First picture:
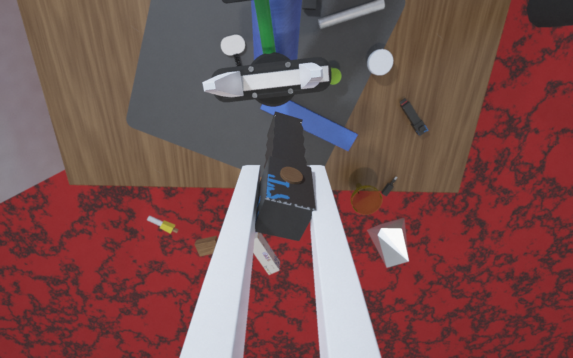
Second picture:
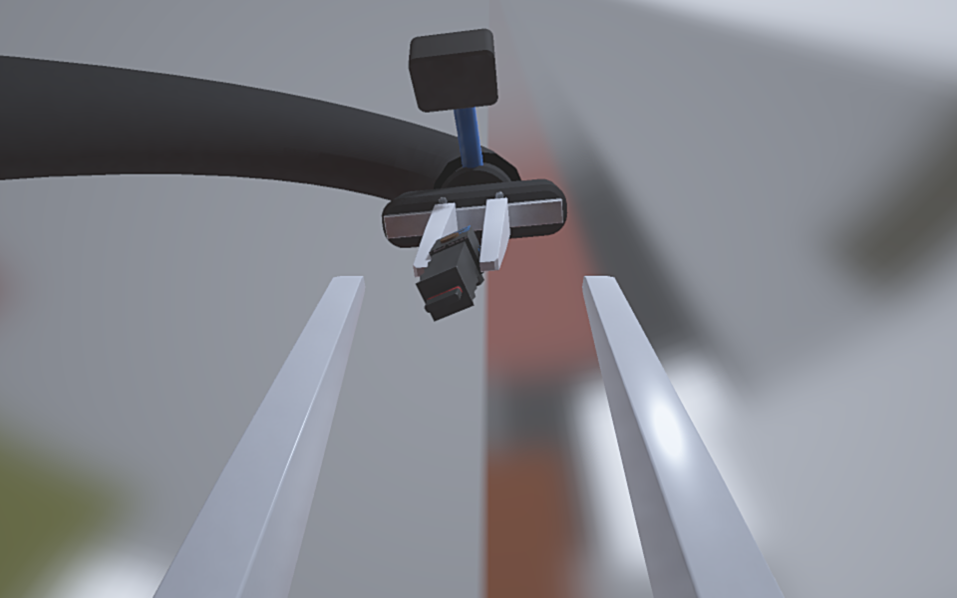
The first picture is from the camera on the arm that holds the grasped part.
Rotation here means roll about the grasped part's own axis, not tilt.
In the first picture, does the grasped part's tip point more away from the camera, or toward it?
Away

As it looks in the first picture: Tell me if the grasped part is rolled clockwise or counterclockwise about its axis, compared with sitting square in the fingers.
Clockwise

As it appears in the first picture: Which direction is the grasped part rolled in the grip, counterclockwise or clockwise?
Clockwise

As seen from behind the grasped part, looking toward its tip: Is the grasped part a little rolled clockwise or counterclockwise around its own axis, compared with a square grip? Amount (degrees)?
Clockwise, 18°

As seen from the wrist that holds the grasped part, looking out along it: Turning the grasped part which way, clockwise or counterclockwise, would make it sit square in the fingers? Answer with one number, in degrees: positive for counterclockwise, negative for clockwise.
18
